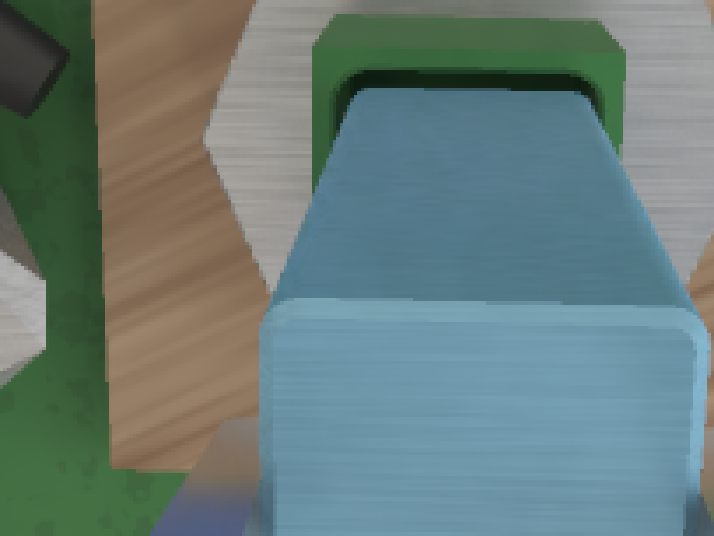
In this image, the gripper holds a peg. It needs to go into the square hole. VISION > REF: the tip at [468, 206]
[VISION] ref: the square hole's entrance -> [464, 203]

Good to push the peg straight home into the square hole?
Yes. It's lined up and straight, so guide it straight in.
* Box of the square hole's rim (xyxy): [333, 70, 602, 331]
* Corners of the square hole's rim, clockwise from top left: [334, 70], [602, 75], [589, 331], [333, 325]
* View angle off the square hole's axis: 13 deg
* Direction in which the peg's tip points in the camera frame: [0.03, -0.28, 0.96]
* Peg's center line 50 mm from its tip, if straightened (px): [473, 311]
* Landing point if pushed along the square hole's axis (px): [468, 205]
